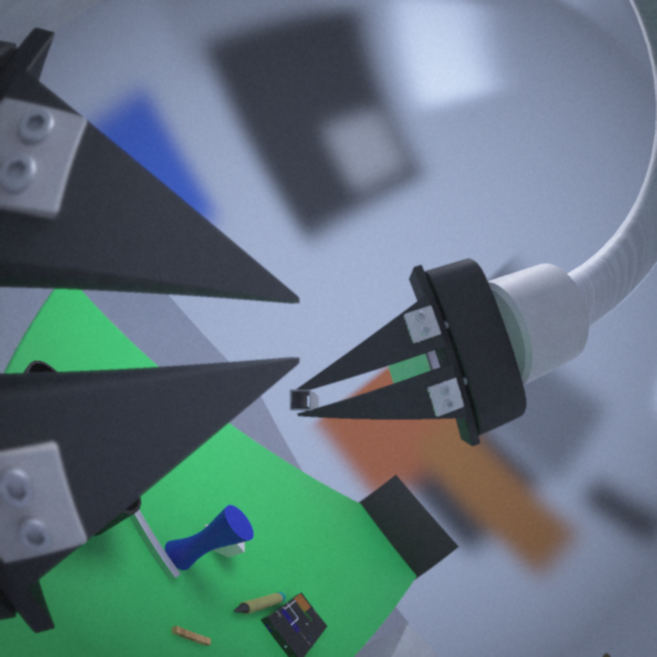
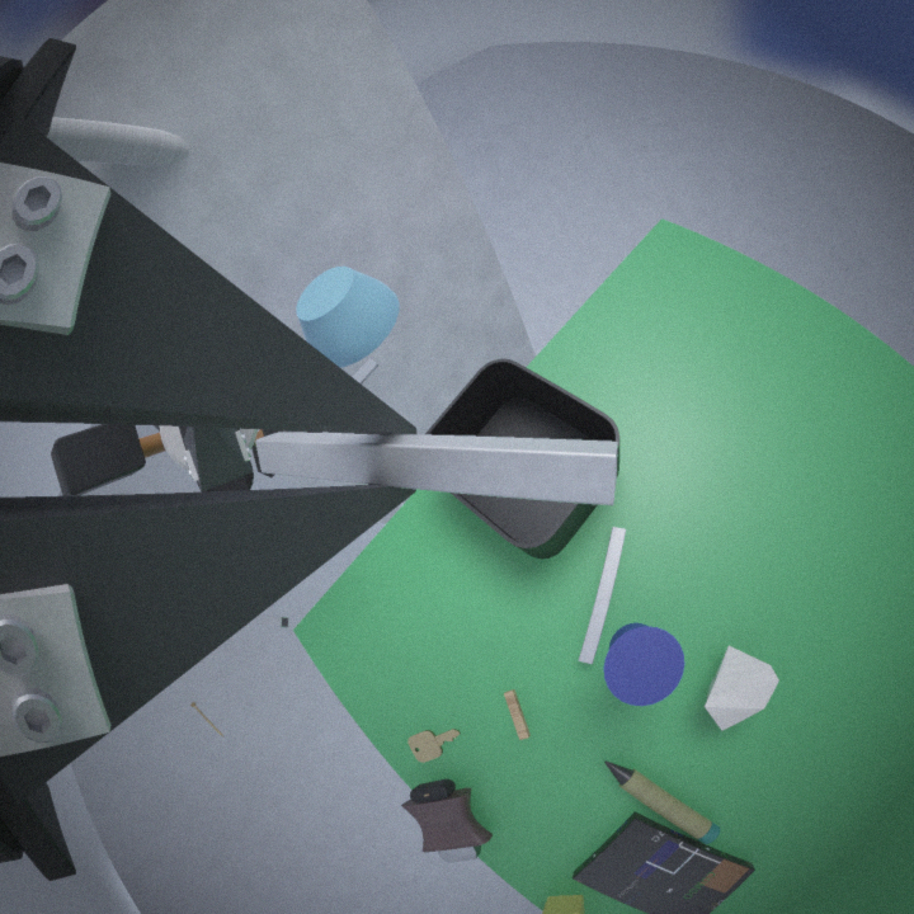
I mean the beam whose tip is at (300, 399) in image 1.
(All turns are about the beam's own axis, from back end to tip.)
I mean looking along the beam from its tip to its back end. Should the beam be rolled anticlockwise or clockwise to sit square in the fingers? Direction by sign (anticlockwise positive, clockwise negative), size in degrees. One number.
17
